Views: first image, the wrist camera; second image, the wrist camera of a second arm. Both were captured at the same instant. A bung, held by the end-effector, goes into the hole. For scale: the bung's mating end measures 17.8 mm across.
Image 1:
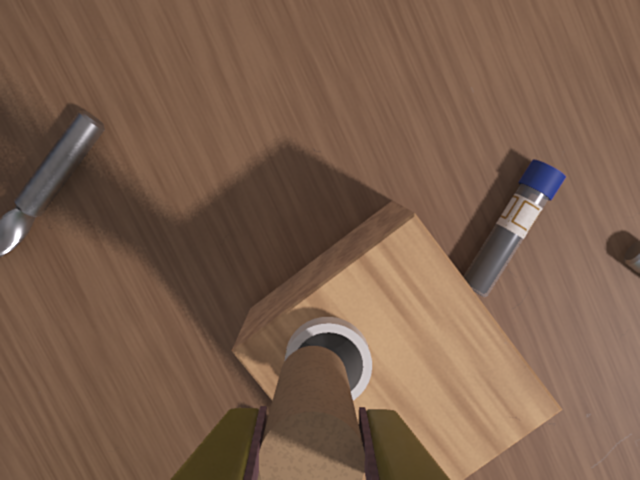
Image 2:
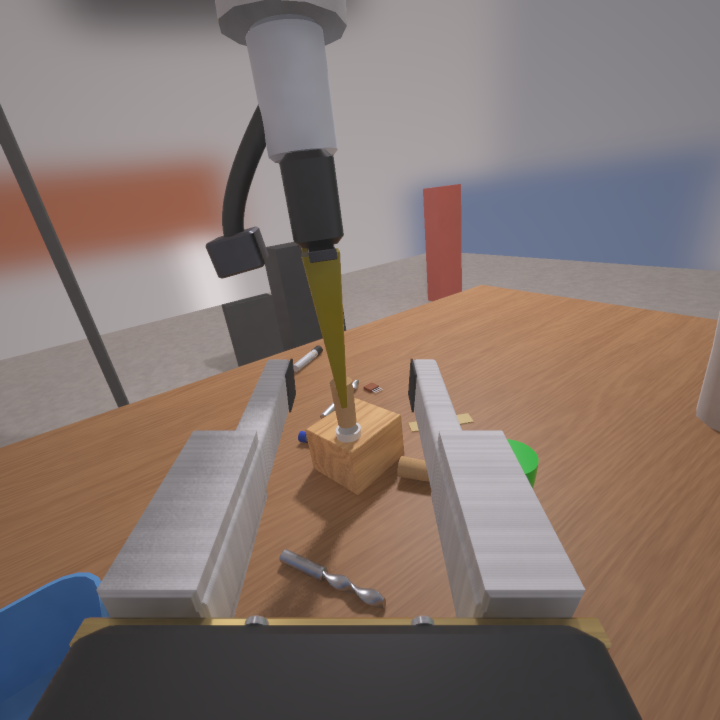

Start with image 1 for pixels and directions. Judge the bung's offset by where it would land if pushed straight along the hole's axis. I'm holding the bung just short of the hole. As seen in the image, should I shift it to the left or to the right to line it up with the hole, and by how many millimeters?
To the right, 3.8 mm
